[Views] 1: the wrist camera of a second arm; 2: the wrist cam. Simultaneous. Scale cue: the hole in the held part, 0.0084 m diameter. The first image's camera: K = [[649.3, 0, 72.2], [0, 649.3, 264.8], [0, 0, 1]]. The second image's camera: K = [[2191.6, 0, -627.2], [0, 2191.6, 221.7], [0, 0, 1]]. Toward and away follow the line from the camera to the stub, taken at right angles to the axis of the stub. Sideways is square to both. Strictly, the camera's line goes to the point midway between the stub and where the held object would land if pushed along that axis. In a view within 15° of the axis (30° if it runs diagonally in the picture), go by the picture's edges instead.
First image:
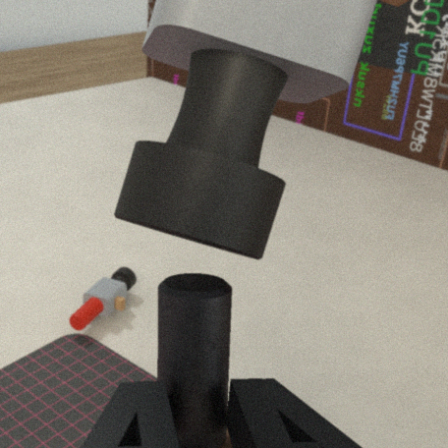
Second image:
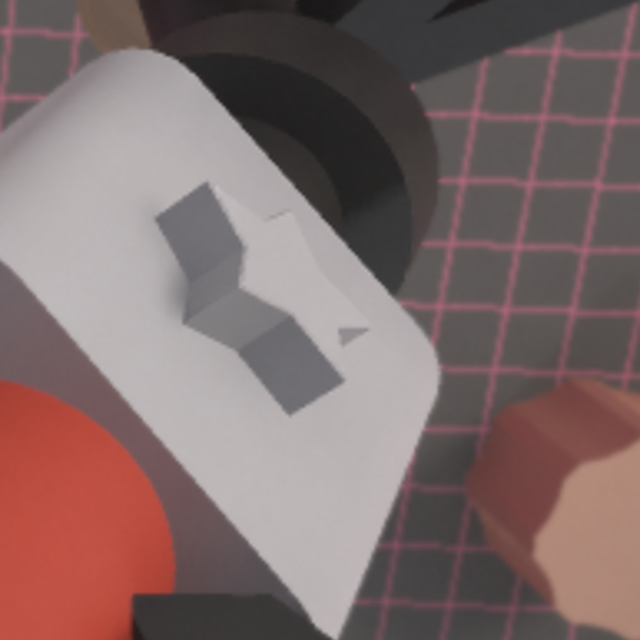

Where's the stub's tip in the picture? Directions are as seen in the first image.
[194, 281]
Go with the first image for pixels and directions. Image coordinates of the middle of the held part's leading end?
[185, 238]
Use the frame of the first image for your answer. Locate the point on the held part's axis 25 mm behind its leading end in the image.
[257, 5]
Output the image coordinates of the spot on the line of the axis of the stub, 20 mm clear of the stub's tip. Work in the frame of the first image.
[199, 86]
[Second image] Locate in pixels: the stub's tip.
[255, 106]
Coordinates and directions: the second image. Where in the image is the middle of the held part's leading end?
[262, 167]
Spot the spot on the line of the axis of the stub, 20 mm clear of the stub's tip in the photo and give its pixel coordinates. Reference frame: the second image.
[329, 286]
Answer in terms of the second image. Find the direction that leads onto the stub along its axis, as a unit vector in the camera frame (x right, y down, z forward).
[0.20, -0.44, 0.88]
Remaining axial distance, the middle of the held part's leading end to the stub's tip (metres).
0.004 m
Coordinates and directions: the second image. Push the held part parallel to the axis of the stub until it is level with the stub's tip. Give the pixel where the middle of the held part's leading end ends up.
[248, 131]
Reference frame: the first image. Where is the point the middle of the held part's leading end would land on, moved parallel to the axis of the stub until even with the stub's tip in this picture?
[185, 279]
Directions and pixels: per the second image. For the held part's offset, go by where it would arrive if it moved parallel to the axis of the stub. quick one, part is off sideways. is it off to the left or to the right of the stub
to the left
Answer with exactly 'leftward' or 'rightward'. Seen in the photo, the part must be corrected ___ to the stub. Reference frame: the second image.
rightward
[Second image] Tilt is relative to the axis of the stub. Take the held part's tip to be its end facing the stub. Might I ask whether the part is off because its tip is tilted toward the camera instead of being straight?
No
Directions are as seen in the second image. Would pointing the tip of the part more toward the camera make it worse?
No
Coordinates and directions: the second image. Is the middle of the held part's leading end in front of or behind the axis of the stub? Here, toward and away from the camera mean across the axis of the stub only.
behind
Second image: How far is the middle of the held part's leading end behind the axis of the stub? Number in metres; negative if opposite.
0.001
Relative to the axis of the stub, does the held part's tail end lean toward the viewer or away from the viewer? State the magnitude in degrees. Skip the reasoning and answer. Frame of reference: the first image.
away, 15°
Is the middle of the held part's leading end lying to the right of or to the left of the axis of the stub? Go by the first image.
left
